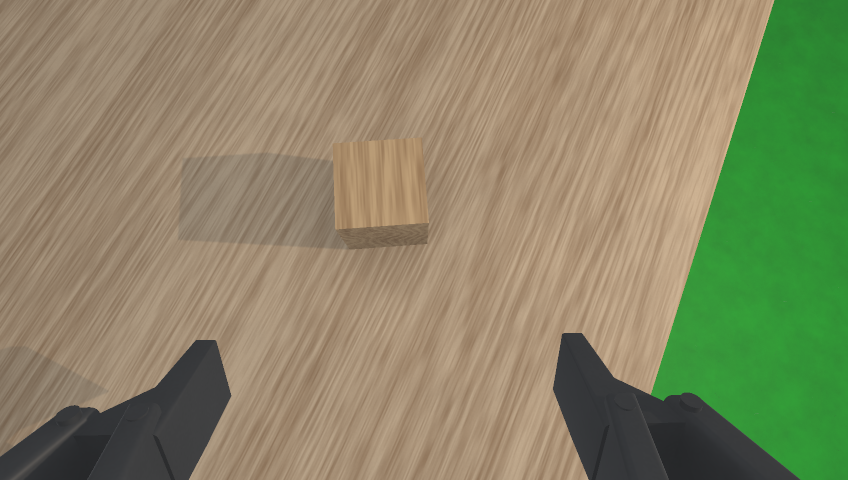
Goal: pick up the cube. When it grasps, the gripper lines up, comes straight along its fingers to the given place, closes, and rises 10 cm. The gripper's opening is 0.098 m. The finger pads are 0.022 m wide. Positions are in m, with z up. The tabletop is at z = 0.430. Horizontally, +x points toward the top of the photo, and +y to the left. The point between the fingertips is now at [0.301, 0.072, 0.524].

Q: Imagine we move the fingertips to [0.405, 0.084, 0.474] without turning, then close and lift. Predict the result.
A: It's held firmly, and lifts cleanly.

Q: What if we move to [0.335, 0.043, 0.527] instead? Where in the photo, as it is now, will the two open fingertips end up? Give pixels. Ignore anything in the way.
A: [325, 252] and [644, 247]

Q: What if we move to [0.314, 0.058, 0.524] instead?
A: [273, 323] and [598, 317]

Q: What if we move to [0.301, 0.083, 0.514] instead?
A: [203, 367] and [513, 361]

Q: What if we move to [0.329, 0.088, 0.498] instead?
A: [218, 286] and [486, 281]
